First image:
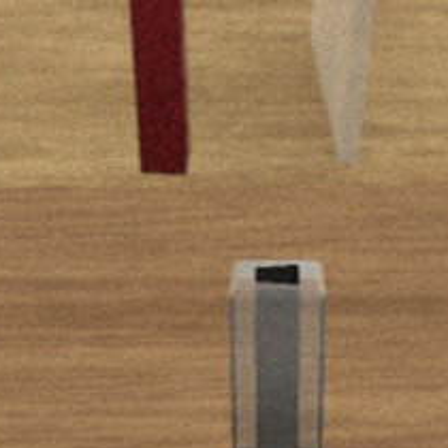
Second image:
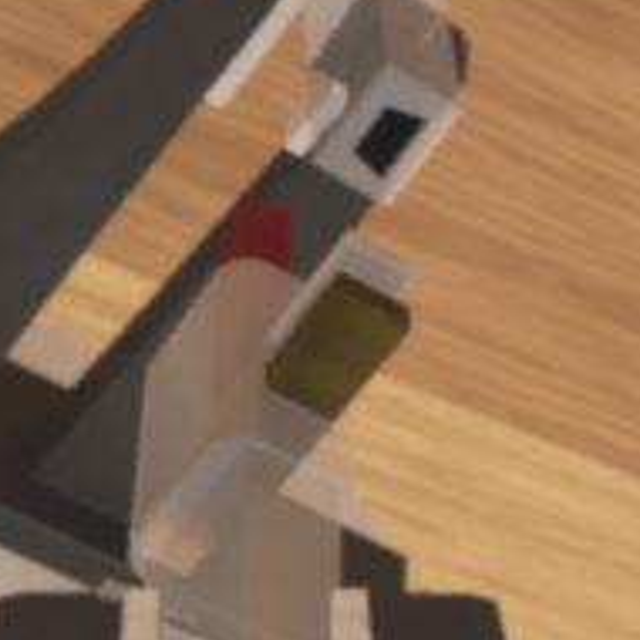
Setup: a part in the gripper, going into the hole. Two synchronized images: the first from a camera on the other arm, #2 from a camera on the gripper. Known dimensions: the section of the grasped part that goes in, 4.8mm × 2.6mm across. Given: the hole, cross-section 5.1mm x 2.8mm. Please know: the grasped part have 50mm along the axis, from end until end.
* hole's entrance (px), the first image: (277, 274)
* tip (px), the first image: (165, 166)
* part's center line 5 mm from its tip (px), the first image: (160, 66)
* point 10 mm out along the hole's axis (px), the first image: (277, 101)
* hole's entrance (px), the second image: (386, 139)
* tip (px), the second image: (251, 227)
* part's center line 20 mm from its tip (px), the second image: (243, 440)
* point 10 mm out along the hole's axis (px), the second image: (396, 224)
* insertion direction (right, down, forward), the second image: [0.00, -0.70, 0.72]
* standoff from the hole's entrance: 7.4 mm
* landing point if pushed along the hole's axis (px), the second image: (251, 164)
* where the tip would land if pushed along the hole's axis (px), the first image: (172, 300)
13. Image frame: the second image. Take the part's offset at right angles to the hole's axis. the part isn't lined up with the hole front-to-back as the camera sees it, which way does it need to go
forward, toward the camera
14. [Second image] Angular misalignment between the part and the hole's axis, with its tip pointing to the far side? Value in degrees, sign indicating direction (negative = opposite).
-2
